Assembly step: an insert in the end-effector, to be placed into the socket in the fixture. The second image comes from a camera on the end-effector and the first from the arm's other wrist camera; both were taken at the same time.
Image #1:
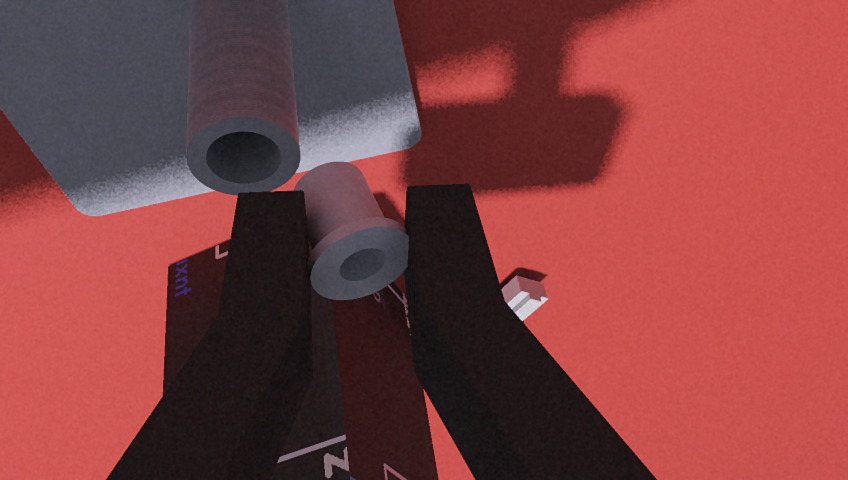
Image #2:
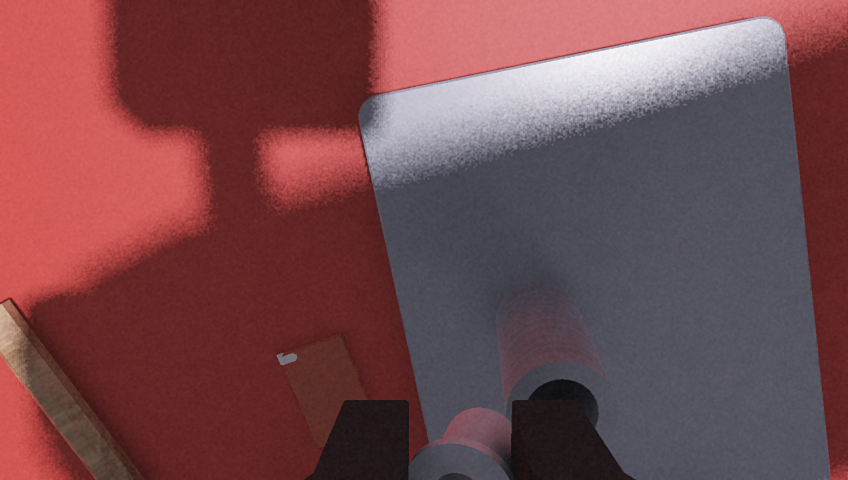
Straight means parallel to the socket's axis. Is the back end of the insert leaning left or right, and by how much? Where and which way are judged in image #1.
Right, 13°

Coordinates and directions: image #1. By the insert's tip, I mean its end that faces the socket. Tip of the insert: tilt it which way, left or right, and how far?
13° to the right

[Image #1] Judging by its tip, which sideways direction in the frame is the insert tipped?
Left

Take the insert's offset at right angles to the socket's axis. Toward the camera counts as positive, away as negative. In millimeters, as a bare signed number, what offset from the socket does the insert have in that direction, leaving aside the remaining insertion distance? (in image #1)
1.4

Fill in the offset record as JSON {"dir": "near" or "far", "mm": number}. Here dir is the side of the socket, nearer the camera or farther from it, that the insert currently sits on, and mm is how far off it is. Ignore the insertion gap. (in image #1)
{"dir": "near", "mm": 1.4}

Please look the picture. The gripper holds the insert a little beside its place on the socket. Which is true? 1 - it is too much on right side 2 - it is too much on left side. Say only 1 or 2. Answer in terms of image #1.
1

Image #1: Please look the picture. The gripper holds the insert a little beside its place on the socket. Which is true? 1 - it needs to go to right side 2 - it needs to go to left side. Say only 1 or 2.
2
